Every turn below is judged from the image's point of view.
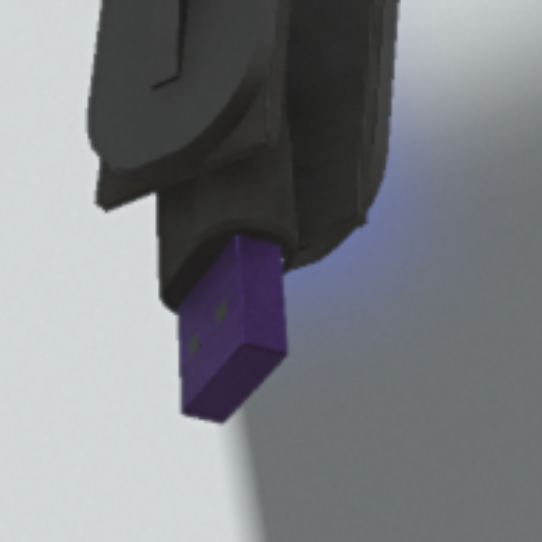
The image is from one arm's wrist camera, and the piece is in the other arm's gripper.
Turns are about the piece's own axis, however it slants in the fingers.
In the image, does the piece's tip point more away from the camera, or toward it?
Toward
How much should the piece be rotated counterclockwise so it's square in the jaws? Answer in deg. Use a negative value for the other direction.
-26
